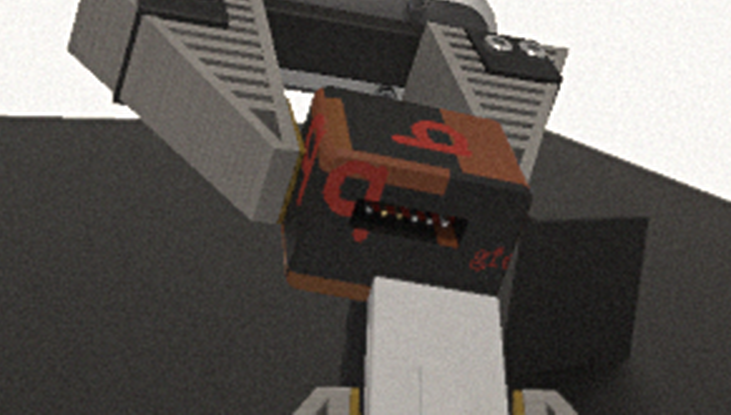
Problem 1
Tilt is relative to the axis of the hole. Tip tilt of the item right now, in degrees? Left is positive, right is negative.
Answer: -11°
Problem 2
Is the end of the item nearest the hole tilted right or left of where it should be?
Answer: right
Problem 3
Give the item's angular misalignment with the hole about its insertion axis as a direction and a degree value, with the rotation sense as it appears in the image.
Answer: anticlockwise 6 deg
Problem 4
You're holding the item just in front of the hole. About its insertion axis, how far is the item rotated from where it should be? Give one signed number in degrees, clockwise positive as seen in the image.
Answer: -6°
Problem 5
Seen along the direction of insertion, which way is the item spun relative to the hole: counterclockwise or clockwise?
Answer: It's spun counterclockwise.
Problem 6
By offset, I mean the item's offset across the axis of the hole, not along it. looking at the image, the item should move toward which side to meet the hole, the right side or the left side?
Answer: the left side
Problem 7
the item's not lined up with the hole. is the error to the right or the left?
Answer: to the right
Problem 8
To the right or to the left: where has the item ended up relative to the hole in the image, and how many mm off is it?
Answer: To the right, 0.6 mm
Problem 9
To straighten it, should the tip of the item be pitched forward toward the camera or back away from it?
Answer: The tip should be pitched back away from the camera.
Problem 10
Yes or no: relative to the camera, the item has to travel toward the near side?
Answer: Yes
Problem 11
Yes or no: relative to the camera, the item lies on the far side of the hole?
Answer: Yes
